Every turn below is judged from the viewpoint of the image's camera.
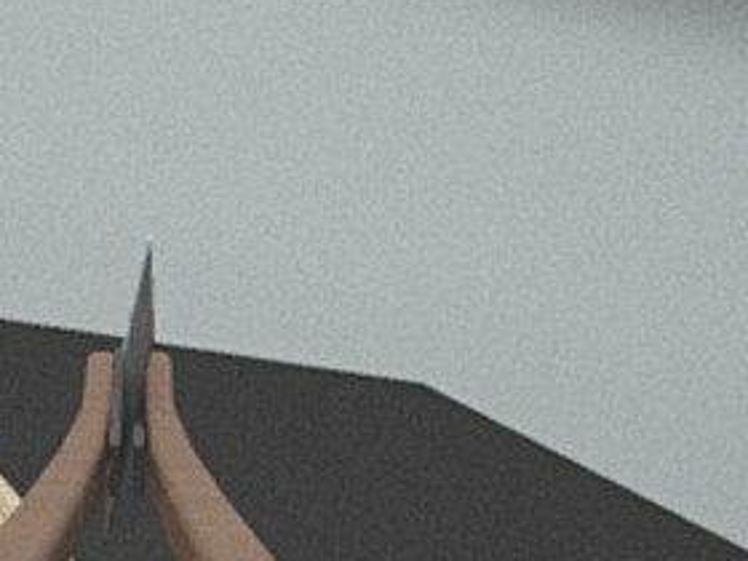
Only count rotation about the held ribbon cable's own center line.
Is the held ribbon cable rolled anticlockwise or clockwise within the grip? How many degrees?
12° clockwise
